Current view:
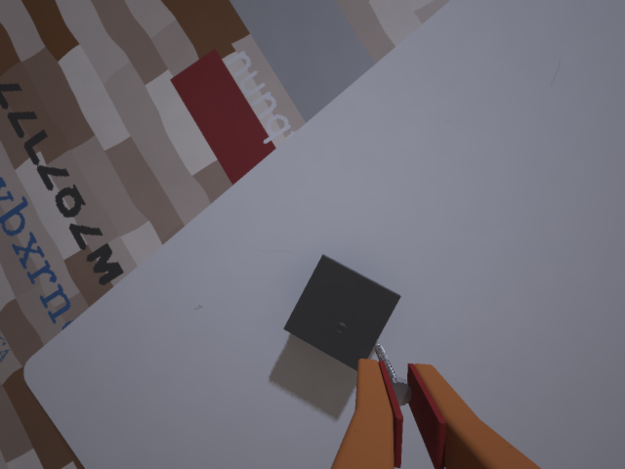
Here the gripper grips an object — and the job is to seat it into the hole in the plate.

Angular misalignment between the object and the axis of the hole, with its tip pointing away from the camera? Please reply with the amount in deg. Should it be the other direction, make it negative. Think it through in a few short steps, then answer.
If it were straight, the object would be seen about 21° from end-on
It's seen about 31° from end-on
Its rear end leans 31 - 21 = 10° farther from the camera, so its tip points closer to the camera
Answer: -10
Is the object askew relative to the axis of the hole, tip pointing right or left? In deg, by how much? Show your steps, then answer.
Tip at x=378, y=348
20 mm back along its center line: x=394, y=384
If it were straight, that would be at x=387, y=374
The difference has a component of 6.0 px right
At about 3.63 px/mm, that's 6.0 / 3.63 = 1.7 mm
Its rear end leans asin(1.7 / 20) = 5° that way, so its tip points left
Answer: 5 degrees left
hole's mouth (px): x=341, y=327
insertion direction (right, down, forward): [0.10, 0.01, 1.00]
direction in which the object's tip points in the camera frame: [-0.01, -0.13, 0.99]
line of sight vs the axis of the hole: 17 degrees
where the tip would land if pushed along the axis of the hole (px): x=371, y=327
